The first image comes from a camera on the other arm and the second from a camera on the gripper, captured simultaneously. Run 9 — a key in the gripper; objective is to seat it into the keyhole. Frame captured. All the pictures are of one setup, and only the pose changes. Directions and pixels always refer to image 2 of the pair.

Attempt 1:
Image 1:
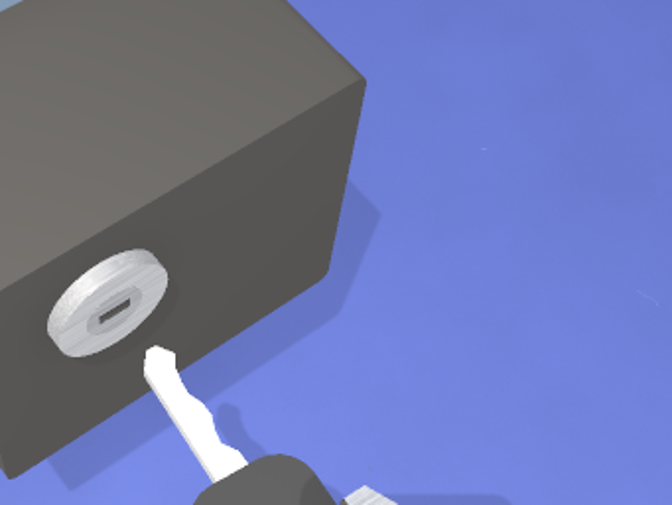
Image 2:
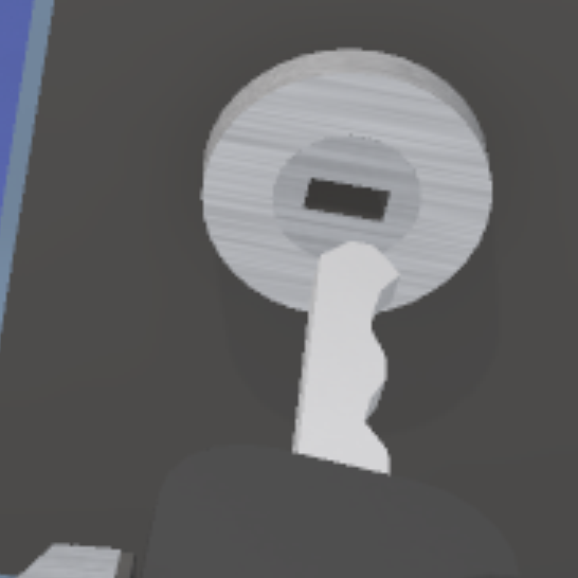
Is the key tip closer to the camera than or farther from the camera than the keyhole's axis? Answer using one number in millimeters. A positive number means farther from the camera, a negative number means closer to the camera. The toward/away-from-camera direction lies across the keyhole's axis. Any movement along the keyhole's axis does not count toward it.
-2.1
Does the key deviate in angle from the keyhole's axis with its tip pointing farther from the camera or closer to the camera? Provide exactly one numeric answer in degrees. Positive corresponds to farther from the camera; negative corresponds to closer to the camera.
1
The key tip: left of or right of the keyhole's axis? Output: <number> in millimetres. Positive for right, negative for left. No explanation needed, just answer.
0.7
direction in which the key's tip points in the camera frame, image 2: [0.11, -0.57, 0.82]
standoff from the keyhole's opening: 11.5 mm

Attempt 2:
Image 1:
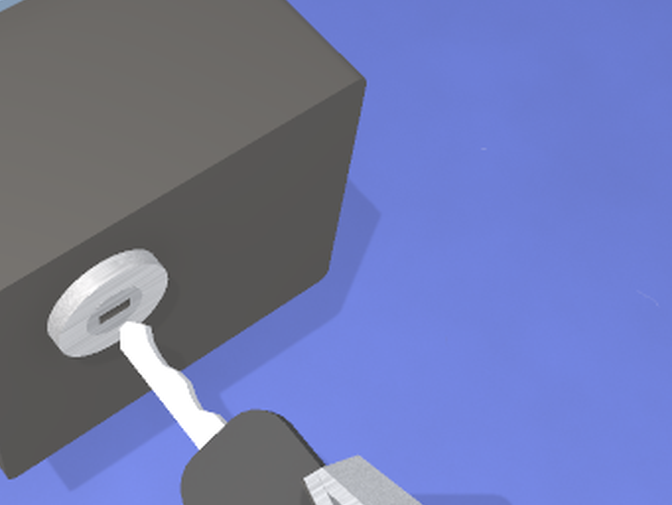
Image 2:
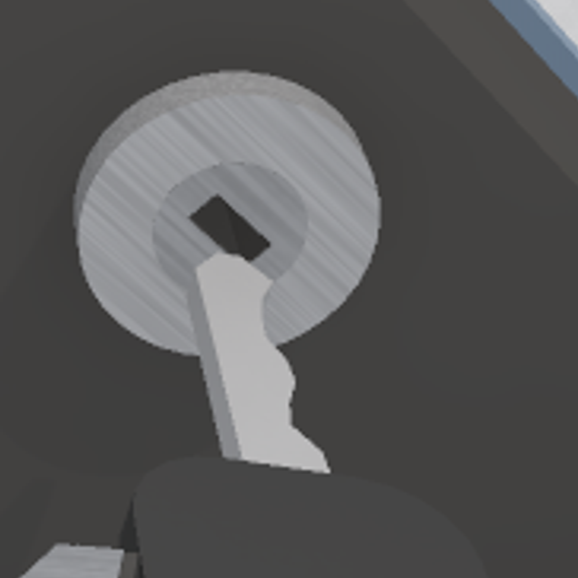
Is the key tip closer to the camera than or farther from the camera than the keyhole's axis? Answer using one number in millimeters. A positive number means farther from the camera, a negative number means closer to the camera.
1.3
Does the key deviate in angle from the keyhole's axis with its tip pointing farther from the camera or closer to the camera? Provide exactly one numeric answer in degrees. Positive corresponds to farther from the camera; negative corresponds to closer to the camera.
0
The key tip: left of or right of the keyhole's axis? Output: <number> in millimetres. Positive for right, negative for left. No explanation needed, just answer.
-1.2
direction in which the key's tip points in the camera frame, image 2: [-0.14, -0.55, 0.83]
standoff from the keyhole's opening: 2.9 mm

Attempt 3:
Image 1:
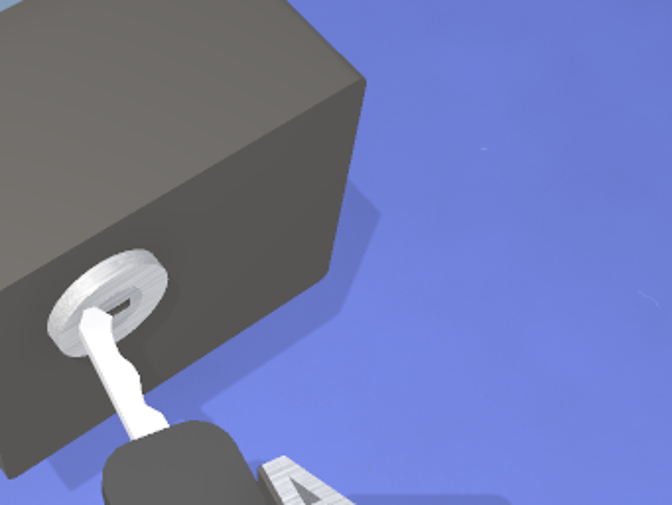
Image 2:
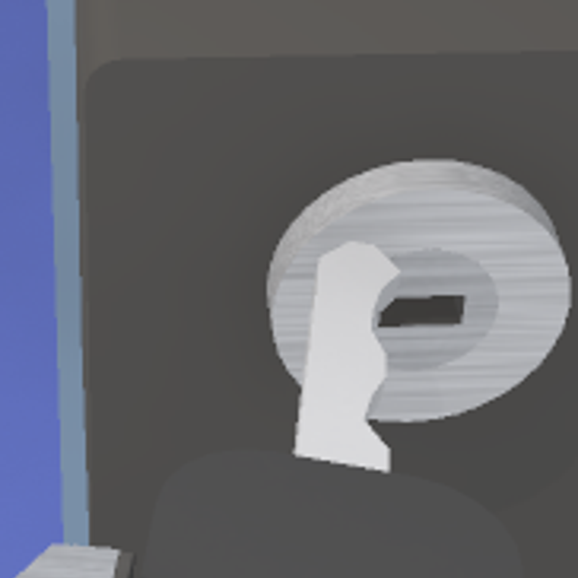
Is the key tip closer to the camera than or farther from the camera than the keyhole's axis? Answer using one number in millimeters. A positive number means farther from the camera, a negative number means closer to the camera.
-7.1
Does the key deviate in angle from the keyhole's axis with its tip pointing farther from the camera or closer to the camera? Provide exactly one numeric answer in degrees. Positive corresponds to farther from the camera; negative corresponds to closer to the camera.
7
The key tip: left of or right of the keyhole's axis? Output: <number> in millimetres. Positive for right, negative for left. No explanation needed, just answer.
-3.8
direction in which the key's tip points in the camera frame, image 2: [0.11, -0.57, 0.82]
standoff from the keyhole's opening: 0.4 mm

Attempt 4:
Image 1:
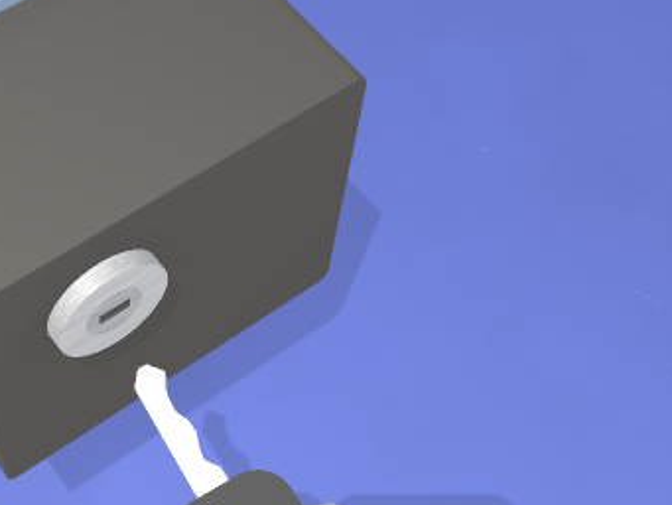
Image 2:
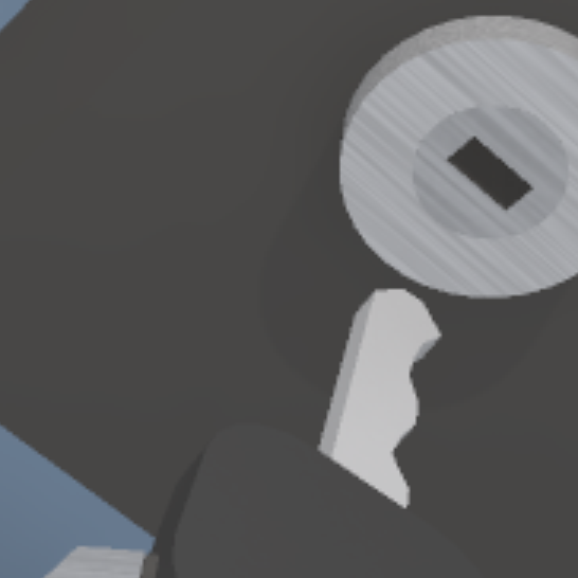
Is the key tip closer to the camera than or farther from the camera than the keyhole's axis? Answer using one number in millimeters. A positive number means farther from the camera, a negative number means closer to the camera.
7.0
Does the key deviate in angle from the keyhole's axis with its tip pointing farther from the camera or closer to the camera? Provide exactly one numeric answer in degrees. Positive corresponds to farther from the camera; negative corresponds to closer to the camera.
6
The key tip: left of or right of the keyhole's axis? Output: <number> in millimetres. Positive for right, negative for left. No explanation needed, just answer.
-6.6
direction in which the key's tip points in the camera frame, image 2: [0.19, -0.48, 0.86]
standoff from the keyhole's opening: 8.6 mm

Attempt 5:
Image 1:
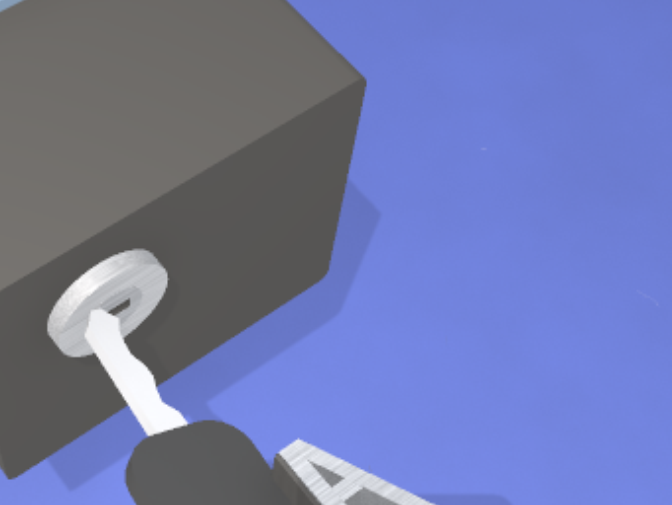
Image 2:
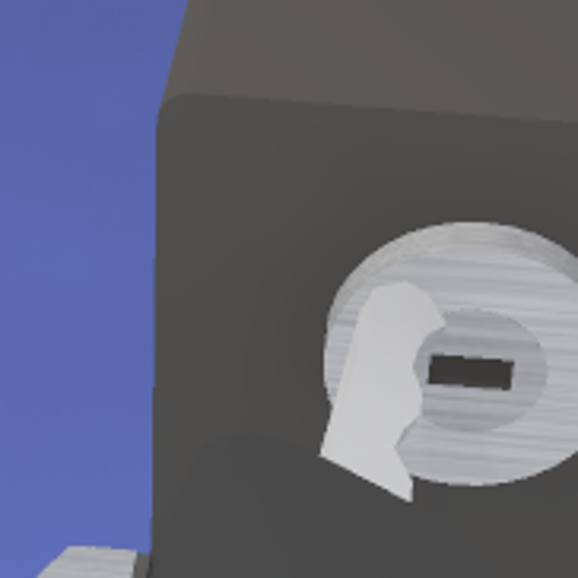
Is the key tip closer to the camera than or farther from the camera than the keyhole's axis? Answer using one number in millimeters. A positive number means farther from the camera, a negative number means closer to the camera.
-8.6
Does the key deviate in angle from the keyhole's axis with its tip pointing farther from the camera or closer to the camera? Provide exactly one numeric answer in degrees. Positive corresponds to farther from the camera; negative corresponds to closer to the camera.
5
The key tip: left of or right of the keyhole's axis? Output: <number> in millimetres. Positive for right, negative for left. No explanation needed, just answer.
-5.0
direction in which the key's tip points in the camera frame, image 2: [0.20, -0.49, 0.85]
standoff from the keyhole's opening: 2.4 mm
